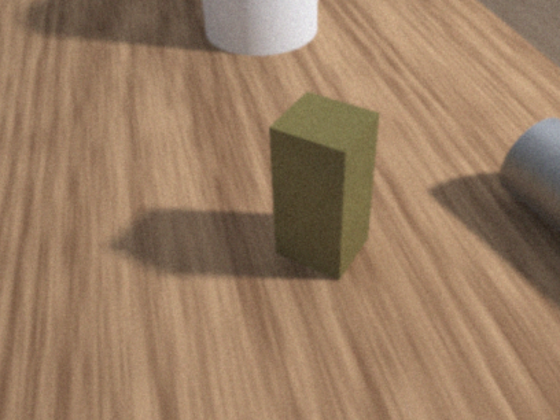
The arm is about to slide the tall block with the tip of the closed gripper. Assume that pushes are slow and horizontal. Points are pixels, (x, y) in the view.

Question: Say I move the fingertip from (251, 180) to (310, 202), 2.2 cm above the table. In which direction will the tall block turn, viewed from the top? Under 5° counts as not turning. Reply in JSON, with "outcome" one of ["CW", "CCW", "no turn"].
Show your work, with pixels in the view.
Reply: In the view, it goes mostly right.
The center of mass is at (323, 188). Projected to the push's height, it's at (323, 208).
The push's line passes through the center of mass.
Pushing right, through the center of mass, slides it with almost no turn.
Answer: {"outcome": "no turn"}
